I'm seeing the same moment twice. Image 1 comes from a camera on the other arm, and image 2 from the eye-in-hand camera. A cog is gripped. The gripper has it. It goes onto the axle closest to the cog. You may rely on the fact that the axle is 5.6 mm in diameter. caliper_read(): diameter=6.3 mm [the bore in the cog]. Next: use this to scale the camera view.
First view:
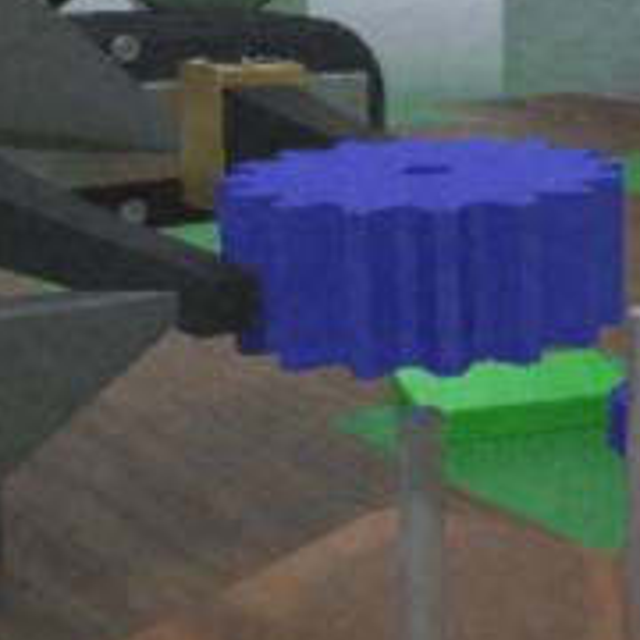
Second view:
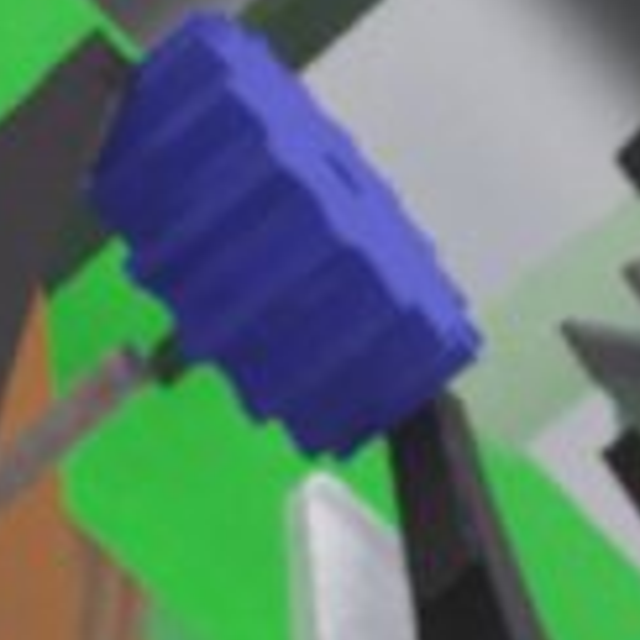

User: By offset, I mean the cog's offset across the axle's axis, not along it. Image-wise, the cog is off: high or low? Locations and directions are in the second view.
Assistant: High
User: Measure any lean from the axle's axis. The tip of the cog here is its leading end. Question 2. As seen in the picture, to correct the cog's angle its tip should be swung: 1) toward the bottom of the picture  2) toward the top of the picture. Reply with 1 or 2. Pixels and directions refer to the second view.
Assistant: 1
